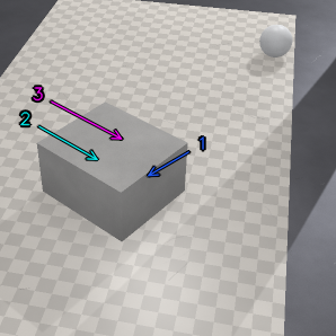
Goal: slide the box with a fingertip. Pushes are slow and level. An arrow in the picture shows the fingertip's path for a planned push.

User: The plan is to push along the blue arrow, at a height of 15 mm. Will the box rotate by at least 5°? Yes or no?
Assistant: Yes
